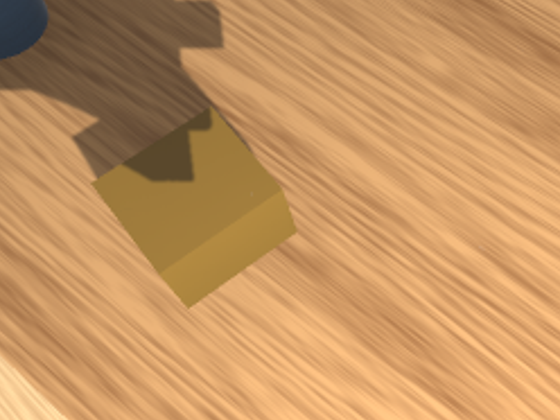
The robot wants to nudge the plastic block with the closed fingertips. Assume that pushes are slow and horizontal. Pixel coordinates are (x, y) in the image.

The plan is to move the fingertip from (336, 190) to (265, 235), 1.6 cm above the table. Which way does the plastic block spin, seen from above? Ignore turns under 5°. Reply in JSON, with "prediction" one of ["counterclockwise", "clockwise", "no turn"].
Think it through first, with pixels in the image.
In the image, it goes mostly left.
The center of mass is at (199, 208). Projected to the push's height, it's at (202, 214).
The push's line passes below the center of mass.
Pushing left, below the center of mass, turns it clockwise.
Answer: {"prediction": "clockwise"}
